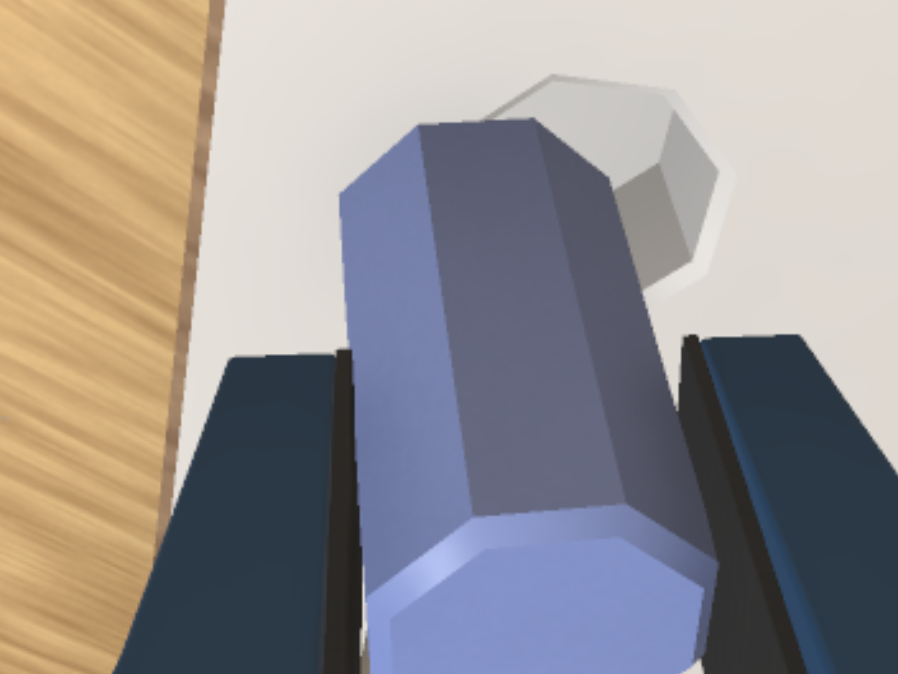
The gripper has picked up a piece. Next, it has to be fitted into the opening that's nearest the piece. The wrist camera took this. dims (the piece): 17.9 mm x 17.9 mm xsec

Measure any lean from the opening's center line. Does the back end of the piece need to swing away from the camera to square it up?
No
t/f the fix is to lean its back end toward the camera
true
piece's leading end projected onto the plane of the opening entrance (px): (470, 198)
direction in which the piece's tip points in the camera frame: [-0.14, -0.61, 0.78]
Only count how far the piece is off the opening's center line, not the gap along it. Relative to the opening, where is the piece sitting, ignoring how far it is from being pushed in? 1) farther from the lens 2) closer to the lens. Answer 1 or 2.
2
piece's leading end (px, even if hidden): (473, 219)
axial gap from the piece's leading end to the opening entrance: 3 mm
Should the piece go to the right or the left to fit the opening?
It should go to the right.
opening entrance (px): (581, 210)
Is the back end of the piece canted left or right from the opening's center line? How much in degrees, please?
right, 1 degree
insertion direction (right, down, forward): [-0.11, -0.53, 0.84]
